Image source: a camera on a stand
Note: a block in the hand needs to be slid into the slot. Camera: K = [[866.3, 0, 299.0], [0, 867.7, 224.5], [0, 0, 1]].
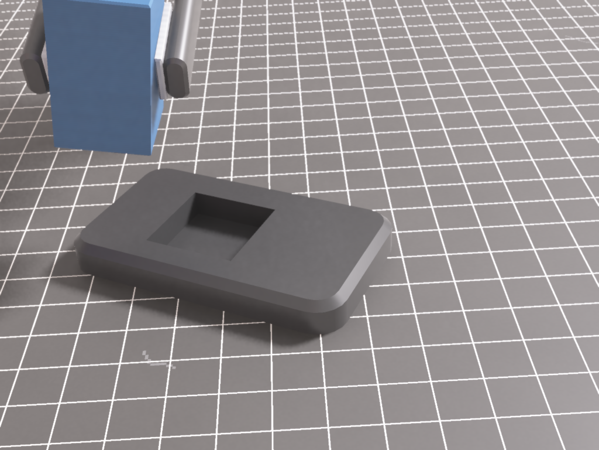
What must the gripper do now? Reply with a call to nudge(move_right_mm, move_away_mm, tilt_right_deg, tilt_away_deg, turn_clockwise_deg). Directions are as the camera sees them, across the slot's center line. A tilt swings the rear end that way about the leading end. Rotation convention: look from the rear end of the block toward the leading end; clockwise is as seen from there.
nudge(19.9, -13.3, -7, 5, 25)

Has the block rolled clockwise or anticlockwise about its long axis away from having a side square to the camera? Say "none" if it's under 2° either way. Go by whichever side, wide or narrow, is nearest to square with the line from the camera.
Clockwise

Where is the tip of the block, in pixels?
[111, 127]

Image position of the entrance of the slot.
[211, 224]

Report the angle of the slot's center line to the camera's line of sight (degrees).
57°

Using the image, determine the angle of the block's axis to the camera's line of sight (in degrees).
58°

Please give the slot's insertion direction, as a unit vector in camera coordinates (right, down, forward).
[0.05, 0.83, 0.56]

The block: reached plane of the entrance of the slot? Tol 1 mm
No

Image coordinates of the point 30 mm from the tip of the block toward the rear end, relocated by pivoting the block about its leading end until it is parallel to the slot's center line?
[88, 3]

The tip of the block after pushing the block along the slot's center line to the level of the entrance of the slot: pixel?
[126, 207]

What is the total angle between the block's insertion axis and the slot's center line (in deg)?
9°
